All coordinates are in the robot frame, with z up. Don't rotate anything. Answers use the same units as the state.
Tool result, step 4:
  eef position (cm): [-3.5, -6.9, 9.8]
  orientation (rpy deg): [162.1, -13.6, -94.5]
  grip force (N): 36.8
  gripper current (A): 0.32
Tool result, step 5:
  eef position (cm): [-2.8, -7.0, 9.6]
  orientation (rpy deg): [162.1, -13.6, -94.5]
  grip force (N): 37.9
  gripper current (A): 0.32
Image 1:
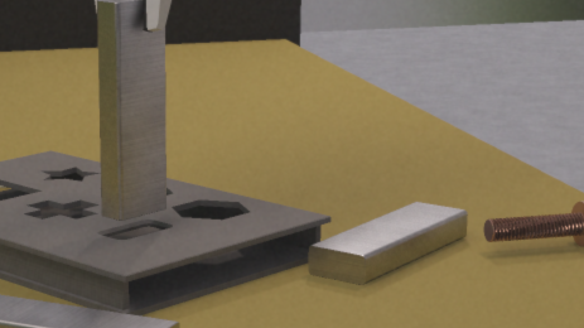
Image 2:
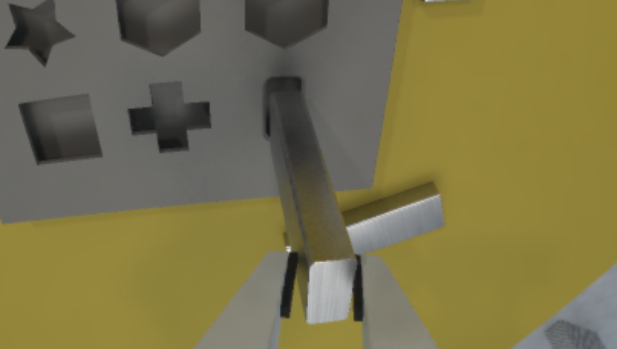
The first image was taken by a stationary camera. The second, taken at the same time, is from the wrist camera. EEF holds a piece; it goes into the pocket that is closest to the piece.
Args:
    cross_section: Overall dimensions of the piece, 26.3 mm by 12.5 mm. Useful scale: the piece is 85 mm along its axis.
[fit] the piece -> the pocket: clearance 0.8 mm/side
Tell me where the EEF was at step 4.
[-3.5, -6.9, 9.8]
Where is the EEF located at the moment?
[-2.8, -7.0, 9.6]
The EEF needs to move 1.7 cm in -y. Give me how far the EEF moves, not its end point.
[0.0, -1.7, 0.0]
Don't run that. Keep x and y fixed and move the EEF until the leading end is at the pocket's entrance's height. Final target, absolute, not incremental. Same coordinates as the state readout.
[-2.8, -7.0, 8.9]
